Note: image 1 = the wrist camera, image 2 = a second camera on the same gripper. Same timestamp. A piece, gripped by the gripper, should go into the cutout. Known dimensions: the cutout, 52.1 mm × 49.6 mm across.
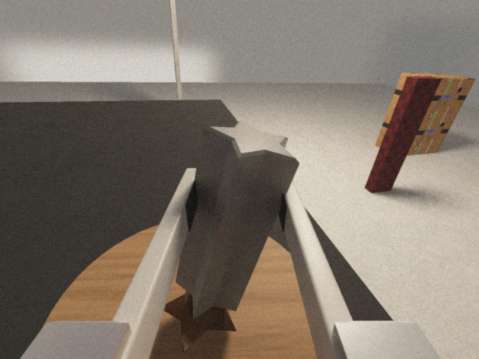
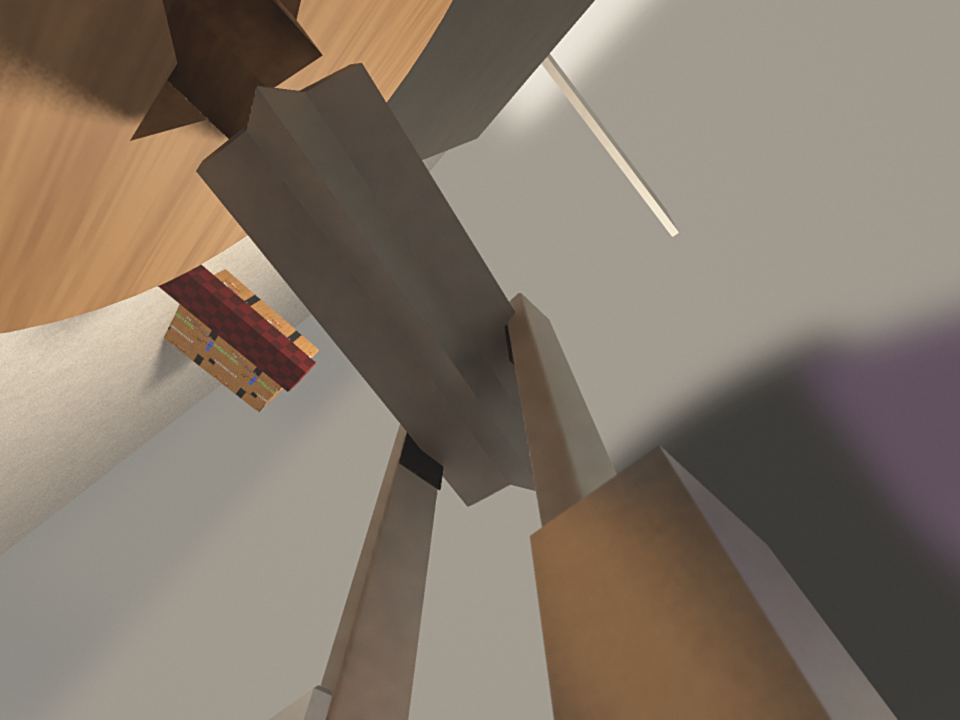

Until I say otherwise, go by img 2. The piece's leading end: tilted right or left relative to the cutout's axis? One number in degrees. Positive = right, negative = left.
+11.0
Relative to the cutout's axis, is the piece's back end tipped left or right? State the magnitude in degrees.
left, 11.0 deg
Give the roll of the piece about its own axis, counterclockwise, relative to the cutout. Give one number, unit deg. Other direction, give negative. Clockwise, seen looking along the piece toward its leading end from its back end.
-3.5
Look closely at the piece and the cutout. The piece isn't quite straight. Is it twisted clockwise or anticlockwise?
clockwise
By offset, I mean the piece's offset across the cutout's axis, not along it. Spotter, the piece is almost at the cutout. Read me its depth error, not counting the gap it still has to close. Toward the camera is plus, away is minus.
-6.8 mm
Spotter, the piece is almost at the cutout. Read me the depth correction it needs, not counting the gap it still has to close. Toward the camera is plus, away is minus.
+6.8 mm
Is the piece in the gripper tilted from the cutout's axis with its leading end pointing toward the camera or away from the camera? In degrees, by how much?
toward, 3.3 deg
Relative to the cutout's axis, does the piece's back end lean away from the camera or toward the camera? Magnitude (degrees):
away, 3.3 deg
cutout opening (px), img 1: [201, 306]
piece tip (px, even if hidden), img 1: [209, 288]
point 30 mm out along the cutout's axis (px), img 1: [199, 276]
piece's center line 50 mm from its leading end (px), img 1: [225, 233]
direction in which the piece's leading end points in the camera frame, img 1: [-0.25, 0.83, 0.49]
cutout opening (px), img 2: [241, 59]
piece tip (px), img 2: [283, 121]
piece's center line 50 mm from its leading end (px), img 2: [412, 303]
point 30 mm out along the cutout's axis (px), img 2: [354, 175]
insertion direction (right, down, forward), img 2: [-0.69, -0.68, -0.25]
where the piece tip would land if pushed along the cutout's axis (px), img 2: [247, 84]
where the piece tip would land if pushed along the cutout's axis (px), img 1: [209, 297]
